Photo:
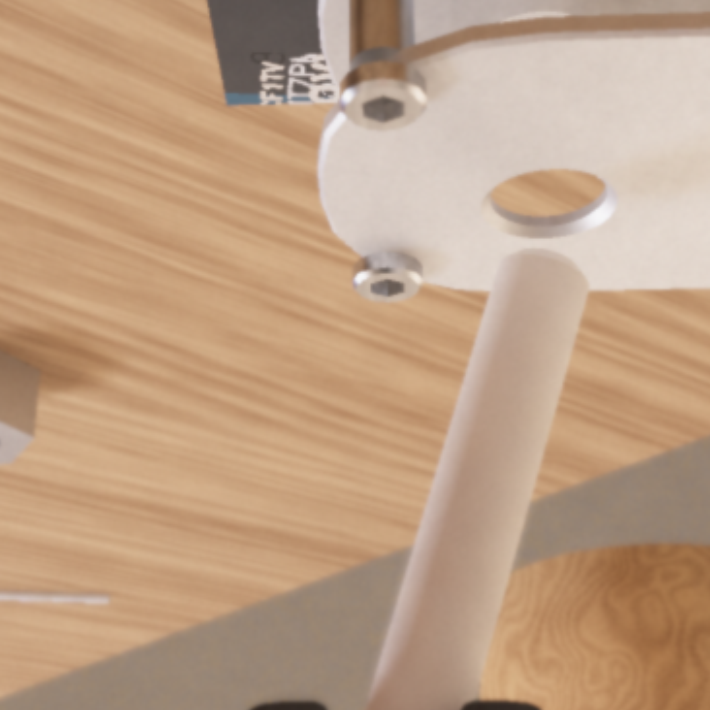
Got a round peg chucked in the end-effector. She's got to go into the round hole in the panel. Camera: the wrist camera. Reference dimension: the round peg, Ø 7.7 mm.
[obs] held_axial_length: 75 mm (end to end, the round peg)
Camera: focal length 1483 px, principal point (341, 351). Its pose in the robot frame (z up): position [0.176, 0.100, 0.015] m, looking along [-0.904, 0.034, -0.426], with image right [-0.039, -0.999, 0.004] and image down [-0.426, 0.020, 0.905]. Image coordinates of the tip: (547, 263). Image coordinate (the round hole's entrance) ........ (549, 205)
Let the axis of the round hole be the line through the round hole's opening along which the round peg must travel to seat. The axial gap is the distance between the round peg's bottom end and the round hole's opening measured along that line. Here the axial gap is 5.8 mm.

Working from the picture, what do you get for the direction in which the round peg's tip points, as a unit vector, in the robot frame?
[0.08, -0.31, -0.95]
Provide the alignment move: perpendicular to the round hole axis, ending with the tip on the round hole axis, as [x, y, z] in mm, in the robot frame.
[-0.5, -0.5, 0.0]
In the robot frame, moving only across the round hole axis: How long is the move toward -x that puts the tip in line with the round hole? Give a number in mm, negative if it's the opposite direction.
0.5
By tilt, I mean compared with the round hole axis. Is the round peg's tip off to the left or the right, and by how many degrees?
The right, 18°
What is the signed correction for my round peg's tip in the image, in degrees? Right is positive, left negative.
-18°
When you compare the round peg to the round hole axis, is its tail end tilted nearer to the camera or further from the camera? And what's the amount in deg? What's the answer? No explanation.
Further, 3°
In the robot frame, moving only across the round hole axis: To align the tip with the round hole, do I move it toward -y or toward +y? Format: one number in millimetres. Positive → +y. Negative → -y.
-0.5
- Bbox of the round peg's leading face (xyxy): [516, 247, 578, 278]
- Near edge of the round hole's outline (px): (546, 174)
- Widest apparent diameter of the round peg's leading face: 64 px
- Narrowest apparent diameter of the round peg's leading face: 26 px
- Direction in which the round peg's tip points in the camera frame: [0.30, -0.90, 0.32]
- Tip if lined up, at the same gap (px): (553, 265)
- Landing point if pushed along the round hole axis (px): (543, 202)
